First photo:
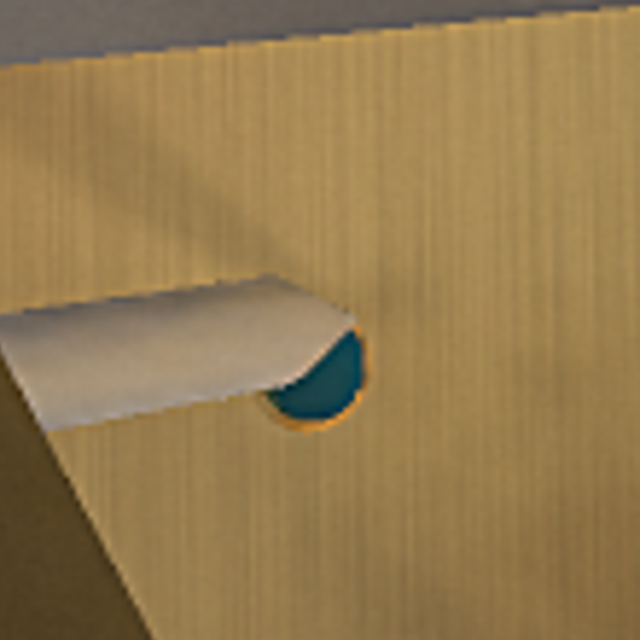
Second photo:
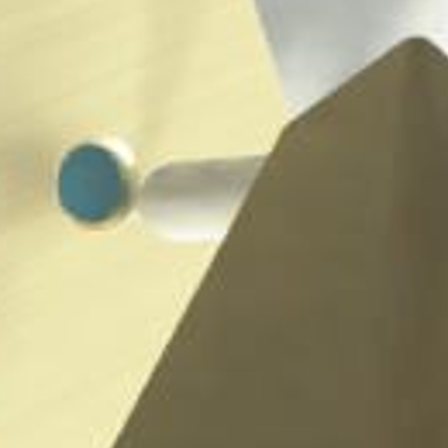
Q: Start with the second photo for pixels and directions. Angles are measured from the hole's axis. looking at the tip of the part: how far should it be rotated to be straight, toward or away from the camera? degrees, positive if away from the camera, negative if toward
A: -8.4°

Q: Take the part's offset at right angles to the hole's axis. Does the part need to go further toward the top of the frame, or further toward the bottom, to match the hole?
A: Further toward the top

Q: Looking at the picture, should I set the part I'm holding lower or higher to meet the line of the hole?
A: higher

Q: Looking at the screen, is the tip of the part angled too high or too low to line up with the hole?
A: Too low

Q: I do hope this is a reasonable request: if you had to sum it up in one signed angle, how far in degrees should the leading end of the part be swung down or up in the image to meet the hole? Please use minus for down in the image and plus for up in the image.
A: +2.5°

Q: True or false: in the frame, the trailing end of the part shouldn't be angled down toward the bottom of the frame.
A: False

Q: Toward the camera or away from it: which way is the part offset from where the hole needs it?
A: Away
